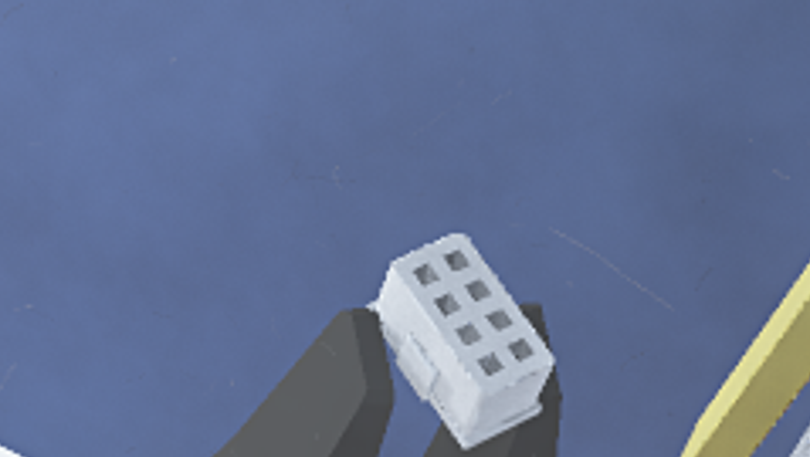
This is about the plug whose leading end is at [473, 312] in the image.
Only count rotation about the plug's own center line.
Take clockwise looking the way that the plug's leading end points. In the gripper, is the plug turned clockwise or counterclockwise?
clockwise
